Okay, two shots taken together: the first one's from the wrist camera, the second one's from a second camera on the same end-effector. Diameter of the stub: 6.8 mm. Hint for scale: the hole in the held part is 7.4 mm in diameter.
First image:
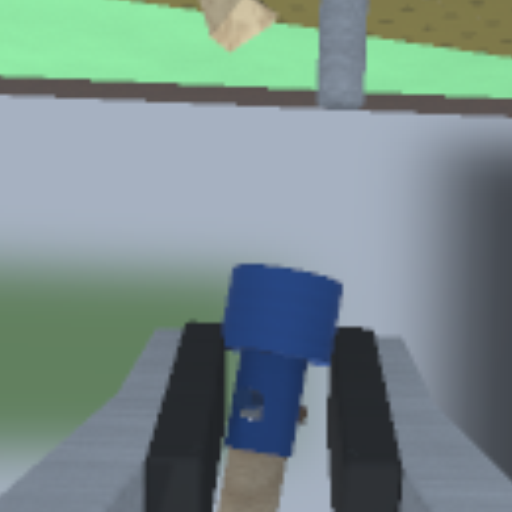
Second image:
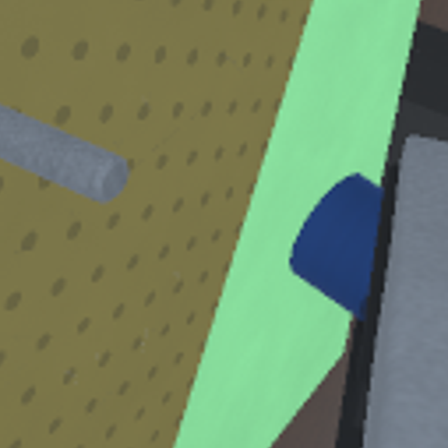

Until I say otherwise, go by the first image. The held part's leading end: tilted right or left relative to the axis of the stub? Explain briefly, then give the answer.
Leading end at (288, 276)
30 mm back along its center line: (255, 467)
If it were straight, that would be at (280, 467)
The difference has a component of 24.6 px left
At about 6.43 px/mm, that's 24.6 / 6.43 = 3.8 mm
Its rear end leans asin(3.8 / 30) = 7° that way, so its leading end points right
Final answer: right
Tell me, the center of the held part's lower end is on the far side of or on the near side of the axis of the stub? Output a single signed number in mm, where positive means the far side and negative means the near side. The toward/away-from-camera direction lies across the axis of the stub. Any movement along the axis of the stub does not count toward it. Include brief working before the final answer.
The first image: leading end at (288, 276), stub at (340, 107)
The second image: leading end at (327, 223), stub at (115, 181)
Let g be the gap along the axis, d the offset away from the first image's camera, and s the offset to the right in the first image
s ≈ -6.9 mm
In the first image it looks 27.0 mm out along the axis: 0.98 g + 0.2 d + 0.01 s = 27.0
In the second image it looks -7.0 mm across the axis (down is positive): -0.66 d - 0.75 s = -7.0
Solving: g = 23.9 mm, d = 18.4 mm
Final answer: 18.4
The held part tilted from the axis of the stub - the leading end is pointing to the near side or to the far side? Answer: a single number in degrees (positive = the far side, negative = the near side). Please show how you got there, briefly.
If it were straight, the held part would be seen about 88° from end-on
It's seen about 81° from end-on
Its rear end leans 88 - 81 = 7° to the near side, so its leading end points to the far side
Final answer: 7
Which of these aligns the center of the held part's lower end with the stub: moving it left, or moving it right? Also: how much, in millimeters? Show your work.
Leading end at (288, 276), stub at (340, 107)
Gap along the axis ≈ 23.9 mm
Pushed straight on, it lands at (293, 128)
Its miss has a component of 45.5 px left
Scale that way ≈ 6.58 px/mm
Offset = 45.5 / 6.58 = 6.9 mm
Final answer: 6.9 mm right
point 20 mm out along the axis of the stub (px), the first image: (335, 247)
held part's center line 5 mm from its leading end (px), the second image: (353, 240)
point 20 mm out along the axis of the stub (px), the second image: (241, 237)
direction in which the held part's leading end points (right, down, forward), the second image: [-0.82, -0.51, 0.26]
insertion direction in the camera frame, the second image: [-0.91, -0.36, 0.22]
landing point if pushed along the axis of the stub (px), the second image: (193, 166)
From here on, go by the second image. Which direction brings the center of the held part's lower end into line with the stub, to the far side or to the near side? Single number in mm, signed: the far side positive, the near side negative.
-18.5
